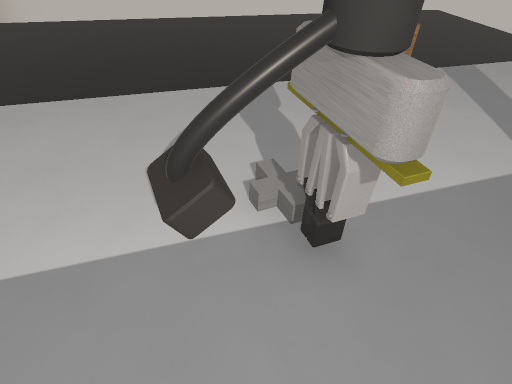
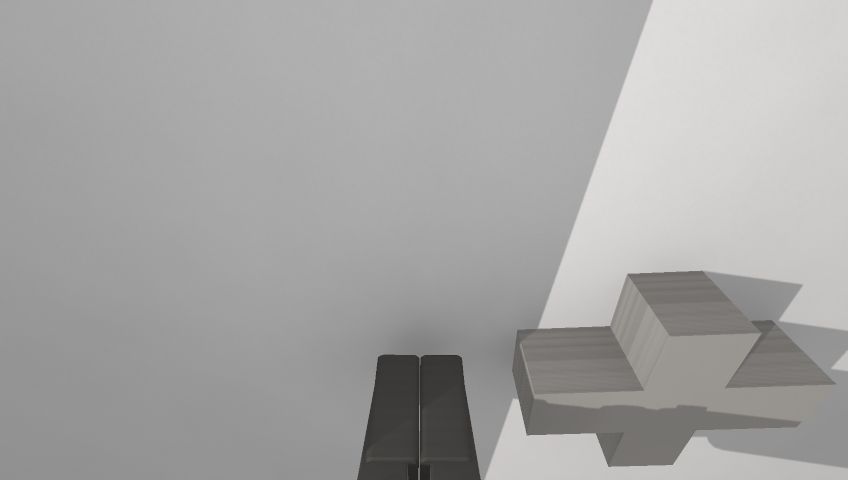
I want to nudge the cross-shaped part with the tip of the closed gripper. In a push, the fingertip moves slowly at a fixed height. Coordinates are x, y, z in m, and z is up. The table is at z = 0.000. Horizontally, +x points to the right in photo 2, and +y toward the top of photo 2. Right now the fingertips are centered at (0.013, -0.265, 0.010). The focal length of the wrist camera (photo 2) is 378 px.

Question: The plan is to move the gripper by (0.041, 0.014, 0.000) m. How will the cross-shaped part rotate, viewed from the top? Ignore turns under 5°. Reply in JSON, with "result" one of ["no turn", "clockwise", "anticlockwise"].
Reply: {"result": "clockwise"}

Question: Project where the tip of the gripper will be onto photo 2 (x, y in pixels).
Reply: (577, 352)

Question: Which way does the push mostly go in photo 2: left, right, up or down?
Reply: right

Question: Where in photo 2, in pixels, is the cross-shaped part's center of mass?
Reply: (651, 376)
